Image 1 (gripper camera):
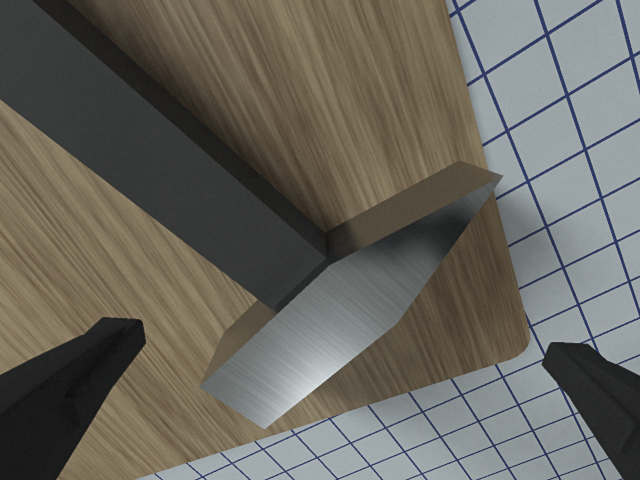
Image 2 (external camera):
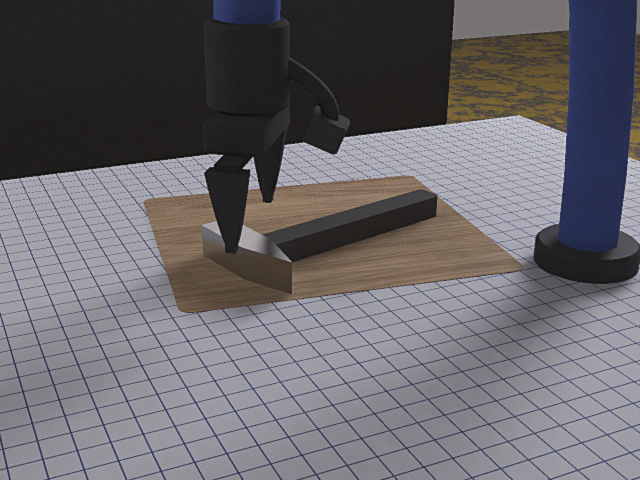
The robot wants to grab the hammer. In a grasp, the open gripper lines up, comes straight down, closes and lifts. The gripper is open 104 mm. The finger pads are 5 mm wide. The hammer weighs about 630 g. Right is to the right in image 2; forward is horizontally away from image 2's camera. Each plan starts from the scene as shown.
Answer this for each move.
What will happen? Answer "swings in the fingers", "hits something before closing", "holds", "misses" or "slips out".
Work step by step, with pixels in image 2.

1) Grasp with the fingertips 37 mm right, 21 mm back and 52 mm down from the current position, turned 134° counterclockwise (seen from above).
Open fingertips: (239, 306) and (345, 277)
Their height above the table: -8 mm
Way in: a finger hits the table at (353, 265).
Answer: hits something before closing

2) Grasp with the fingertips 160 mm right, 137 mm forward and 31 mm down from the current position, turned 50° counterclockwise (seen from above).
Open fingertips: (387, 189) and (462, 218)
Their height above the table: 12 mm
Way in: clear.
The fingers overlap it by 10 mm from their tips.
Width at the pads: 25 mm
Once gripped, the pads press on it head-on.
Weight: about 630 g
Center of mass: (257, 249), 198 mm horizontally from the middle of where it's gripped
That's more twist than the pads can resist.
Answer: swings in the fingers
